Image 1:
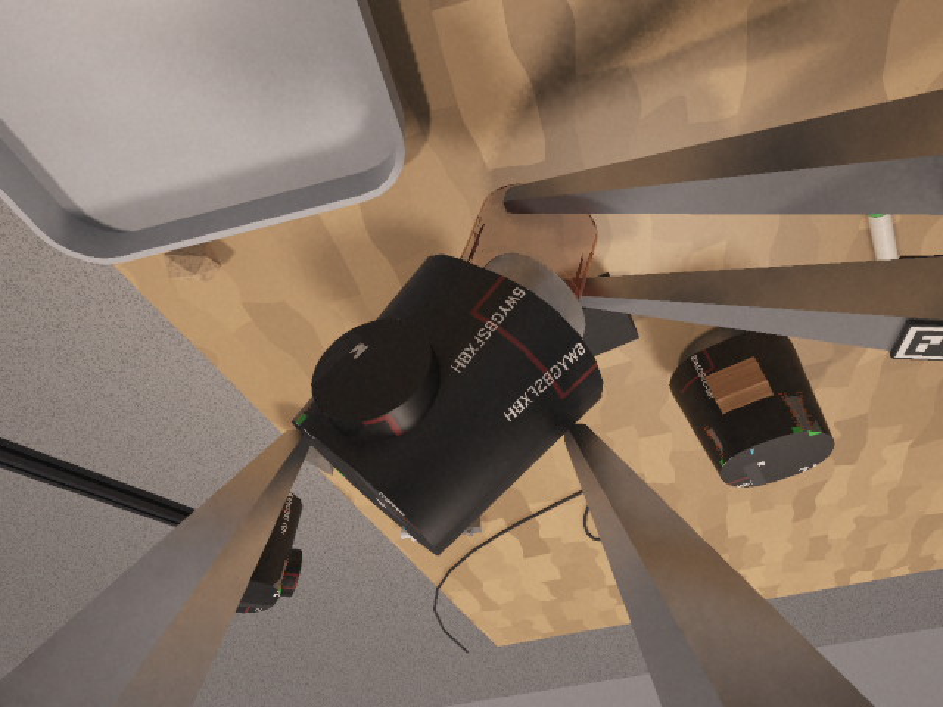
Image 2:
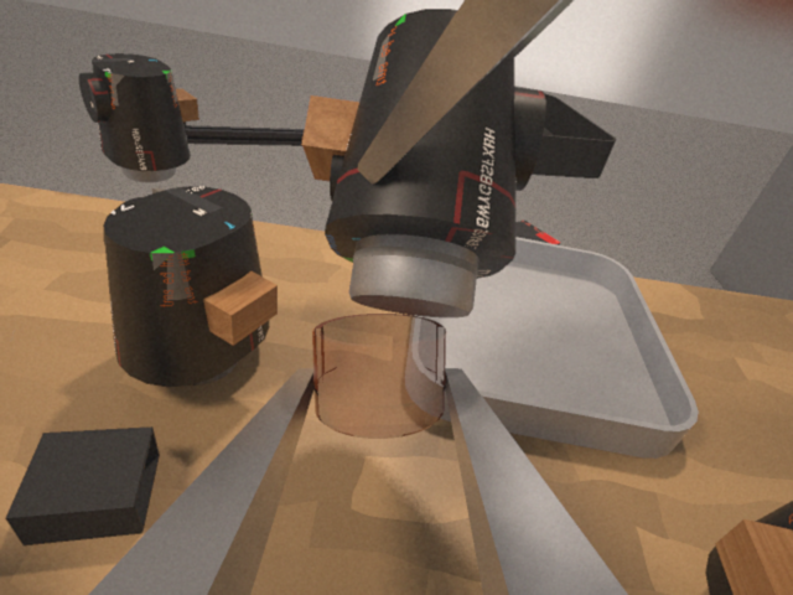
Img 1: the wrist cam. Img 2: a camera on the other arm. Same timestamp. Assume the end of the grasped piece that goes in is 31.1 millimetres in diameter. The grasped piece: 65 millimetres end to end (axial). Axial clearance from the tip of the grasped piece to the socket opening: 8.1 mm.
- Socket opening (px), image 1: (516, 288)
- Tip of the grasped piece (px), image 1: (537, 298)
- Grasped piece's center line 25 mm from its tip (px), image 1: (476, 364)
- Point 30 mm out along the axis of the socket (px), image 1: (484, 380)
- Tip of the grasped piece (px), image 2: (409, 307)
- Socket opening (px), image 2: (379, 328)
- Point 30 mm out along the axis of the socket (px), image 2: (378, 216)
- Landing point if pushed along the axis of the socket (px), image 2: (409, 338)
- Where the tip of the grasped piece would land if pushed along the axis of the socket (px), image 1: (545, 273)

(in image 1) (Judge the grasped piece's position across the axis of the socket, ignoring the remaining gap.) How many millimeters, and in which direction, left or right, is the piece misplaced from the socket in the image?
6.3 mm, right

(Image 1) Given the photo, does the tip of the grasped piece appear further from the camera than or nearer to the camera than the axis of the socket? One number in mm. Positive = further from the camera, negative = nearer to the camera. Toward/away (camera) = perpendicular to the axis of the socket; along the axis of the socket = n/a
-11.6

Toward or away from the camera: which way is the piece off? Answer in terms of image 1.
Toward the camera

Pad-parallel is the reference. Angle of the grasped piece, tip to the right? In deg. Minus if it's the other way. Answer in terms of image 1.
41.5

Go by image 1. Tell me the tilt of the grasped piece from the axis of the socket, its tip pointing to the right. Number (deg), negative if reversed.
21.5

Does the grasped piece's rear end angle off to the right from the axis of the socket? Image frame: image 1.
No

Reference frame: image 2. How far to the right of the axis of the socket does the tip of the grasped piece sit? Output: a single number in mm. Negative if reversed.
7.9

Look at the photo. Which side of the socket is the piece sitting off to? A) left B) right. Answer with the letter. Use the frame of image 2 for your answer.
B
